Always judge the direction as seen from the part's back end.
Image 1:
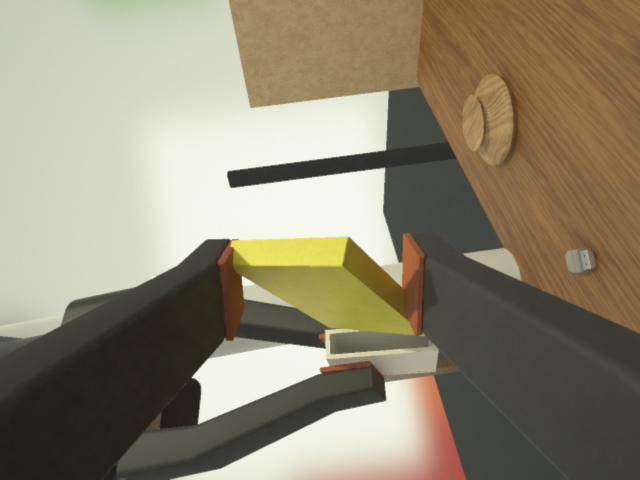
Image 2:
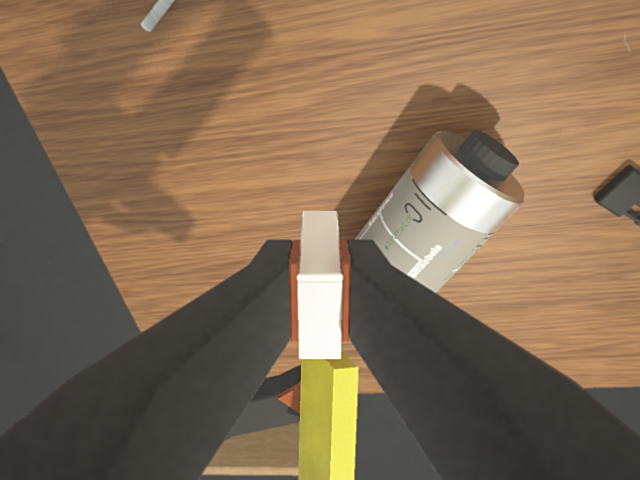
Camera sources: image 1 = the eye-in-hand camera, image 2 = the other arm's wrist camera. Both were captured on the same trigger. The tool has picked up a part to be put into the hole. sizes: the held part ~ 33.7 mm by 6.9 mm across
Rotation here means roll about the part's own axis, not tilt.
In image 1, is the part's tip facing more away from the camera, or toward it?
away

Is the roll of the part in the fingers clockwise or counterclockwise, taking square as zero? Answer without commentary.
clockwise
